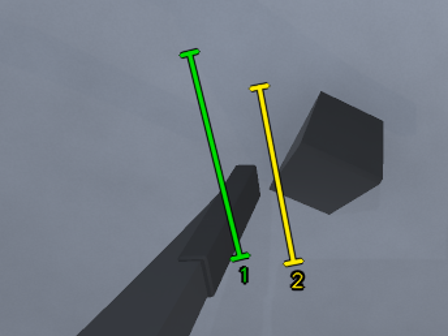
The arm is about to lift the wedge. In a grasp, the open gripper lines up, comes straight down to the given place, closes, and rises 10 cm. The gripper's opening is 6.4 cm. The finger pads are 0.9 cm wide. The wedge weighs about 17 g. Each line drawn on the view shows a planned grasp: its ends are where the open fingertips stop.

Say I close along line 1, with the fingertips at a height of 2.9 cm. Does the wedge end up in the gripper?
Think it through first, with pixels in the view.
Open fingertips: (189, 53) and (240, 257)
Way in: clear.
Between the pads: nothing. They close 1.6 cm to the side of it.
Answer: No
